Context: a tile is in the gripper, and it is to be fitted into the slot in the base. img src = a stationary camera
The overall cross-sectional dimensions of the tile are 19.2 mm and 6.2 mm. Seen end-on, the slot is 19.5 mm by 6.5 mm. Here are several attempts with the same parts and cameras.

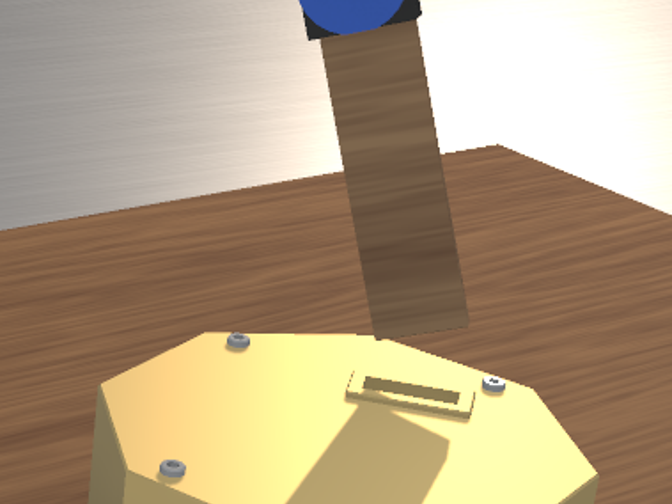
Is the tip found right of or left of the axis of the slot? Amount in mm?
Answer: 0.4 mm right
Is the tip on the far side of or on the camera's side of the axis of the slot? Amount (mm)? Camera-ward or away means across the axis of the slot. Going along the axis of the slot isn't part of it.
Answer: 9.5 mm to the far side
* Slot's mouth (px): (411, 390)
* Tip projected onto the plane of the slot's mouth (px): (416, 372)

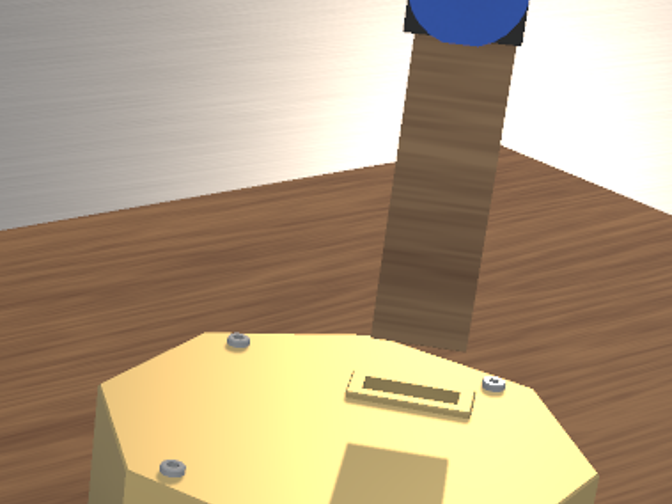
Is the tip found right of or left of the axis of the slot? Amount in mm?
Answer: 0.0 mm
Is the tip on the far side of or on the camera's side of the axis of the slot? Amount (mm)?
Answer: 0.0 mm
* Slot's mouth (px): (411, 390)
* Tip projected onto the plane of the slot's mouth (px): (411, 390)

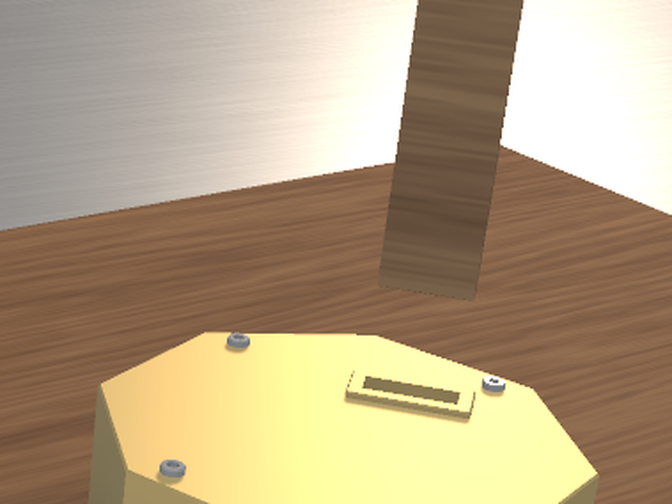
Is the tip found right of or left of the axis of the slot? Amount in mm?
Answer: 0.0 mm
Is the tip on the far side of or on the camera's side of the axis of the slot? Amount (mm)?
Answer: 0.0 mm
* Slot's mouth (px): (411, 390)
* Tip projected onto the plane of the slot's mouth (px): (411, 390)

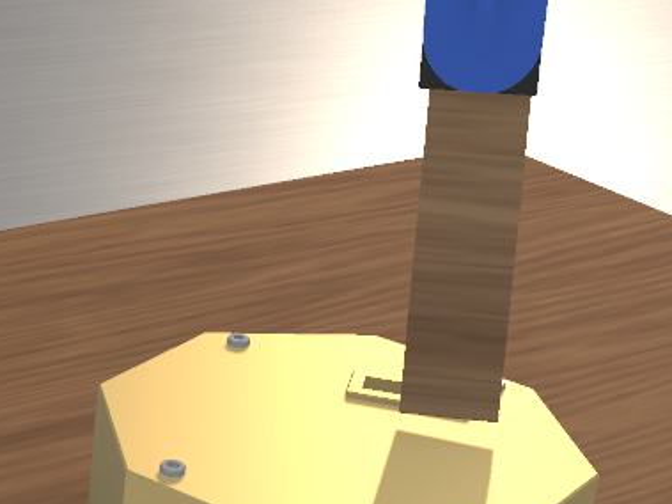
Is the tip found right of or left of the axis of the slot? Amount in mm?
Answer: 8.0 mm right
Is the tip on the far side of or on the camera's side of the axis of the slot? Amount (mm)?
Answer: 14.3 mm to the camera's side
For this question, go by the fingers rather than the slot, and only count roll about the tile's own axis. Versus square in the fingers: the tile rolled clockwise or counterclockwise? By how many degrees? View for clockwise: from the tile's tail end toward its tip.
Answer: 0 deg
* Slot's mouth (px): (411, 390)
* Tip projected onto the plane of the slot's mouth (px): (446, 425)

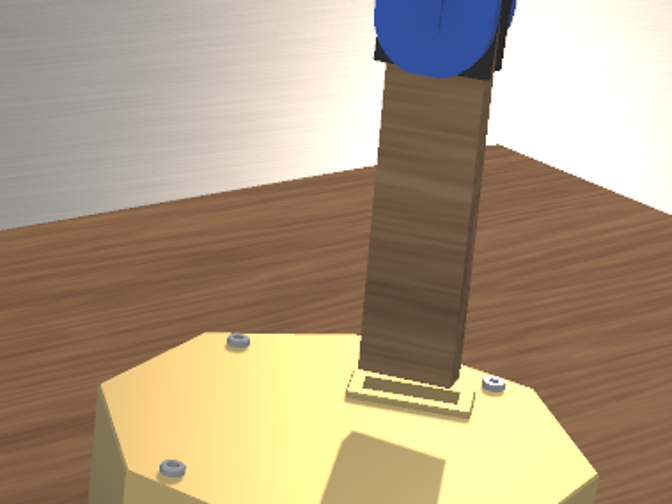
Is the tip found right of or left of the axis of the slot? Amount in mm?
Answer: 1.0 mm left
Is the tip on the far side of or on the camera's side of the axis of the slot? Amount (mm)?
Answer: 7.6 mm to the camera's side
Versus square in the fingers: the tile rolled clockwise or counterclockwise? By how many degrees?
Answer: 1 deg clockwise
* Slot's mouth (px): (411, 390)
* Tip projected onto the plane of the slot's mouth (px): (403, 404)

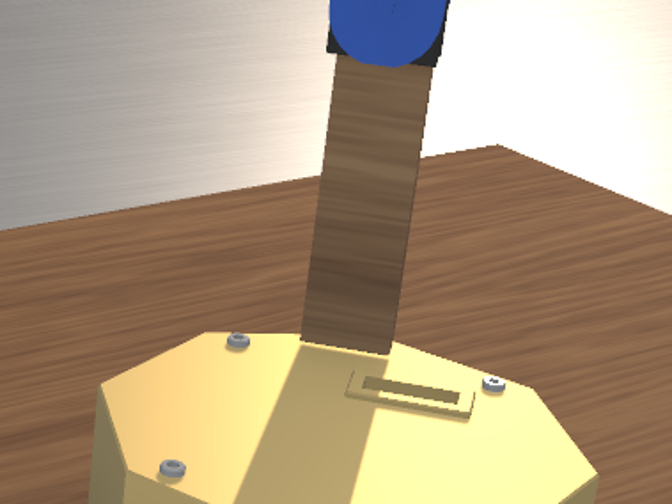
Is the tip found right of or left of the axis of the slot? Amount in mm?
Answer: 14.7 mm left
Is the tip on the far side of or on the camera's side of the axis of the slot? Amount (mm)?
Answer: 18.9 mm to the far side
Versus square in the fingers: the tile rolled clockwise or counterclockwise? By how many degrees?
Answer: 0 deg
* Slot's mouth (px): (411, 390)
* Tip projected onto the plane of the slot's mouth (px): (345, 344)

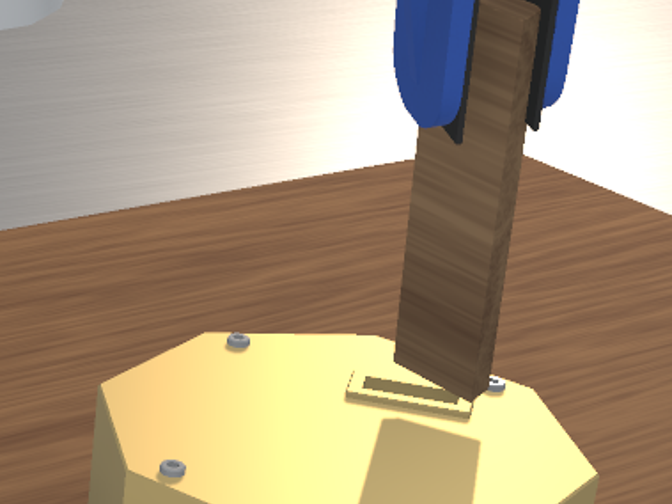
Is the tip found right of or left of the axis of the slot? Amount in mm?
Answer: 5.3 mm right
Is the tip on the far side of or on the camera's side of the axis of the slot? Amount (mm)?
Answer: 0.8 mm to the camera's side
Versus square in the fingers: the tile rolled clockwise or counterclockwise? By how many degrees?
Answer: 30 deg counterclockwise
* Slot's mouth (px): (411, 390)
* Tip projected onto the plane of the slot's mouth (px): (437, 395)

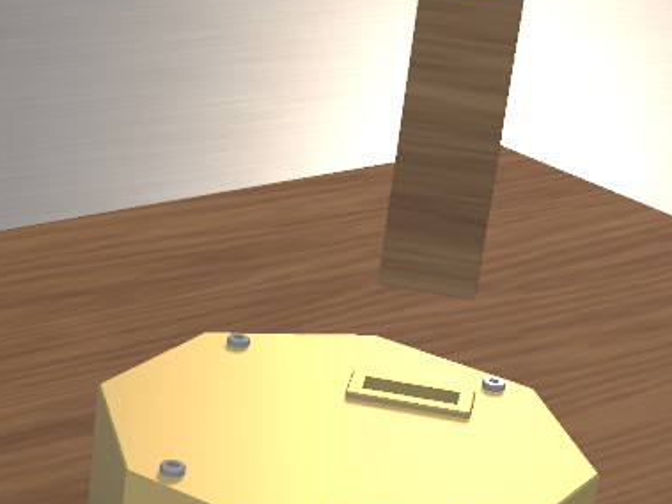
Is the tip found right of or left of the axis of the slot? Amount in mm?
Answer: 0.0 mm
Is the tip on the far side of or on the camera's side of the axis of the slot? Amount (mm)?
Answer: 0.1 mm to the far side
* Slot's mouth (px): (411, 390)
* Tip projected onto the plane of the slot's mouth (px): (411, 389)
